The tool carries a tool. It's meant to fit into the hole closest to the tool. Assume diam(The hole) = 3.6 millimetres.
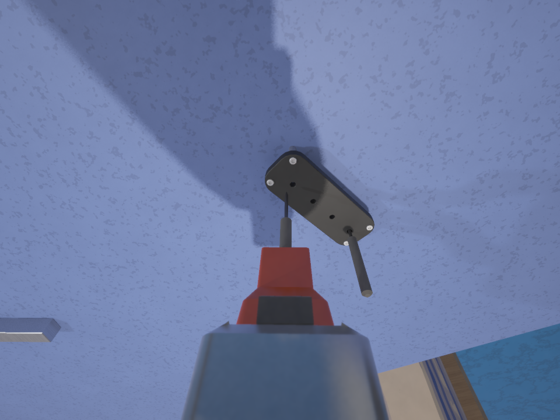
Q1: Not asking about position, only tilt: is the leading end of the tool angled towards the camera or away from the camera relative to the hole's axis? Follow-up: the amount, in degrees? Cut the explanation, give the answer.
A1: Towards, 8.7°
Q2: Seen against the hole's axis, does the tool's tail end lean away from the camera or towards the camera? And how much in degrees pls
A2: Away, 8.7°
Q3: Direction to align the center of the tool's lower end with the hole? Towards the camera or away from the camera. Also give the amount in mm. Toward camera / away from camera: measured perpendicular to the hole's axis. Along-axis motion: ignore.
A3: 0 mm
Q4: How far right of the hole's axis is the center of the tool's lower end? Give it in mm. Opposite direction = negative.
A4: -4
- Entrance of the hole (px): (292, 184)
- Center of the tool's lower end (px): (286, 191)
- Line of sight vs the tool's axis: 41.2°
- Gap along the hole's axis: 8 mm
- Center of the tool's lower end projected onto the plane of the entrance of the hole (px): (286, 184)
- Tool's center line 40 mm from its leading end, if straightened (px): (286, 235)
